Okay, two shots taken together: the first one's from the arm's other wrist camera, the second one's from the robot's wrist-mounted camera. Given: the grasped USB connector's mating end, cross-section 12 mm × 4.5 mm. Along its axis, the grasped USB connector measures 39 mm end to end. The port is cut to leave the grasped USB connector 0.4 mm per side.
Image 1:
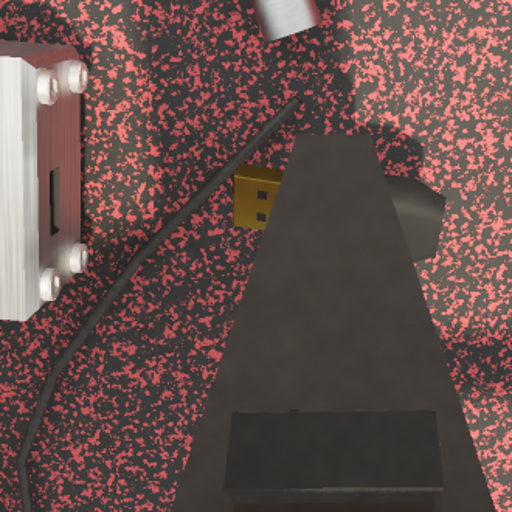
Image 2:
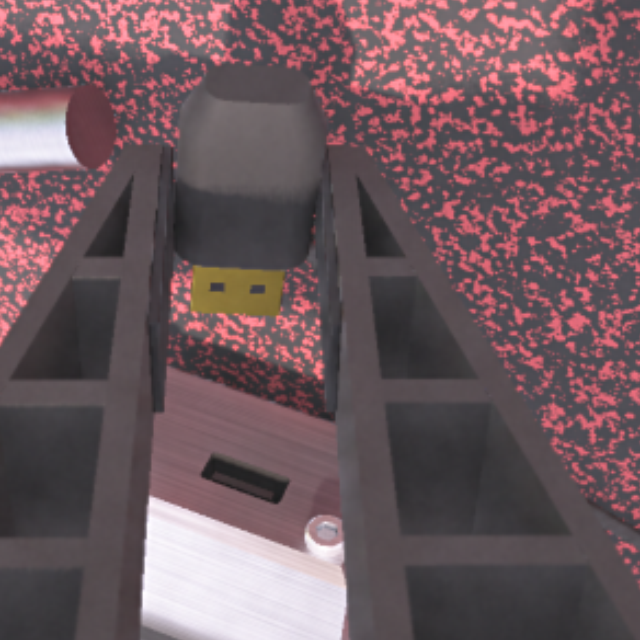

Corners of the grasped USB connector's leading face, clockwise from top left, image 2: (190, 287), (279, 291), (279, 317), (189, 313)

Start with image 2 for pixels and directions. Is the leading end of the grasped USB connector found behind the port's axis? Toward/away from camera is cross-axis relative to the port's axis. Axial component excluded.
Yes

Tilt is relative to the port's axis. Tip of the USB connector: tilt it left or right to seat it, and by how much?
Right by 2.3°
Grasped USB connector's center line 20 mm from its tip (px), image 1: (338, 211)
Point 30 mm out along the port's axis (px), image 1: (211, 213)
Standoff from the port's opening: 34.1 mm
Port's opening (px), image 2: (245, 477)
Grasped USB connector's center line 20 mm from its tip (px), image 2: (245, 200)
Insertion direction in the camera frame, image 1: [-1.00, -0.08, 0.02]
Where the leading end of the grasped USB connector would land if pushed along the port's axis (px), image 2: (228, 461)
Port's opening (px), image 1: (54, 201)
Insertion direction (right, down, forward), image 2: [-0.05, 0.75, 0.66]
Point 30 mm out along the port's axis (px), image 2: (253, 340)
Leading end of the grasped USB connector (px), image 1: (235, 194)
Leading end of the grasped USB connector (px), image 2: (234, 302)
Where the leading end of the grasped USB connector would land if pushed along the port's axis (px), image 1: (57, 181)

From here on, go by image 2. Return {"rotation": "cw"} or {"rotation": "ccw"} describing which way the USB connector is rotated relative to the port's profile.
{"rotation": "ccw"}
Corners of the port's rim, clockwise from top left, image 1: (49, 171), (59, 165), (60, 230), (50, 237)

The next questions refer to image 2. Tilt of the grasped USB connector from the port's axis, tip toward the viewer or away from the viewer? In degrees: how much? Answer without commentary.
Away, 4.9°

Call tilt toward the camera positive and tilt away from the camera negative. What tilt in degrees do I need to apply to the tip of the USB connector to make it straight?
+4.9°

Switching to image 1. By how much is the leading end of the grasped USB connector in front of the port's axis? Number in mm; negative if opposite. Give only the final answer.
-0.8
